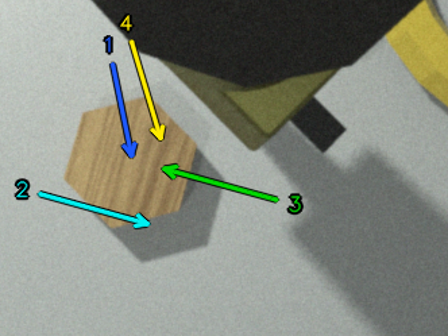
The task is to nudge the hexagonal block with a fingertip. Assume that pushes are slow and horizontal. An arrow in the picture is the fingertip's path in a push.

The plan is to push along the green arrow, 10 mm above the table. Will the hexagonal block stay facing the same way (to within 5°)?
Yes.
